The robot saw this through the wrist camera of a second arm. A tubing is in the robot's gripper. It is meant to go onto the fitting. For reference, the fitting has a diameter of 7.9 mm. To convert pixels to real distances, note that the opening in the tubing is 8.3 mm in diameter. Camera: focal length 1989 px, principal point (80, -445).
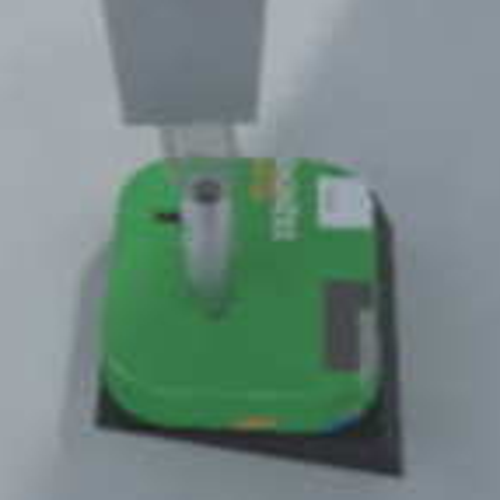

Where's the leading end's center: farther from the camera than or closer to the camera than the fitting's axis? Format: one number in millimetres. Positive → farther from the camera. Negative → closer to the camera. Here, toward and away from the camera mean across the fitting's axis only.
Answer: -1.3
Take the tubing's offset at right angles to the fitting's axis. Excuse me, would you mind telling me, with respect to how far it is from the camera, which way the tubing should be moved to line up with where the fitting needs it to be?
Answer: Farther from the camera
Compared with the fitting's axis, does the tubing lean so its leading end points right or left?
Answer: right
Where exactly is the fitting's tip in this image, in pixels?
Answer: (207, 188)
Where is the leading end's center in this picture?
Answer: (206, 172)
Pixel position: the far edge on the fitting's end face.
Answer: (206, 173)
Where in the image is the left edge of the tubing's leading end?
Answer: (169, 177)
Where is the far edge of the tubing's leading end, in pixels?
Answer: (205, 148)
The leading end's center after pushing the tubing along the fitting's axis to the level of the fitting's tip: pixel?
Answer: (206, 195)
